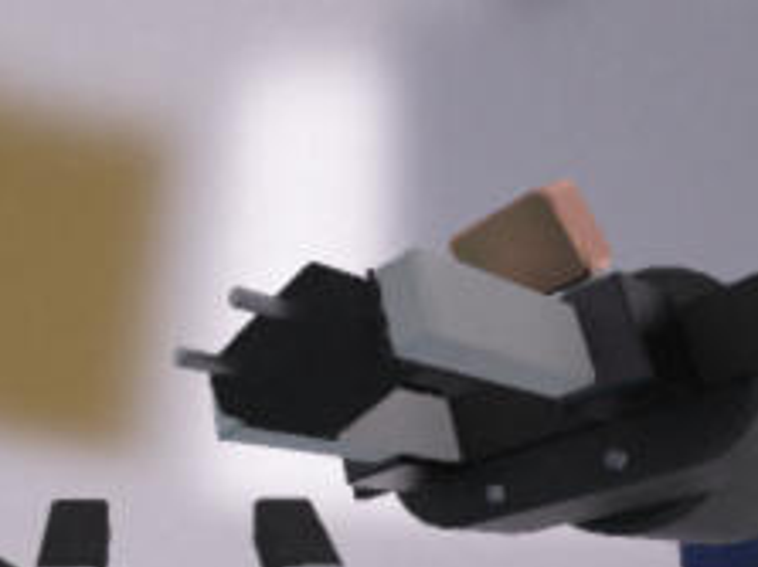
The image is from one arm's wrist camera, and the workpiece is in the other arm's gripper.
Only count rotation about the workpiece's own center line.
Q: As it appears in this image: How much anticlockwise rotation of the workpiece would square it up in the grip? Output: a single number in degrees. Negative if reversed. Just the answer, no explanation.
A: -15
